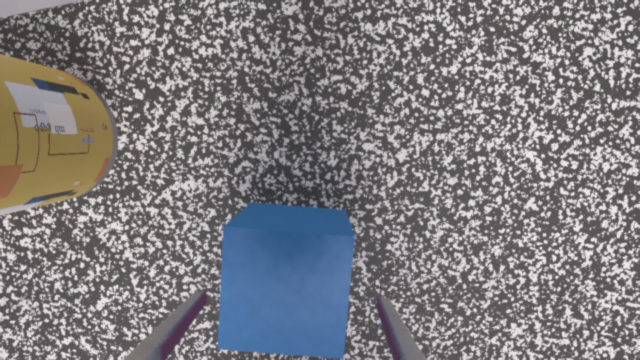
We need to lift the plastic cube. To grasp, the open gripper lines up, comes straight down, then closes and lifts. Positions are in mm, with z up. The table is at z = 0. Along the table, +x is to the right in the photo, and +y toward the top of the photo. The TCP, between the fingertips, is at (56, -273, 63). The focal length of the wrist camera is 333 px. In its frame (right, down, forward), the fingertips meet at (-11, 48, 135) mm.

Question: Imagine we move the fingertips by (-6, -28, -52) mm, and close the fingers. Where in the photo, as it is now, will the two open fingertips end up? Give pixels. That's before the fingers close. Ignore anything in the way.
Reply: (230, 300) and (350, 304)

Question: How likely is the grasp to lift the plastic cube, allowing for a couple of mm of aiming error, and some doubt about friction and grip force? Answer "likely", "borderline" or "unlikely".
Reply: likely
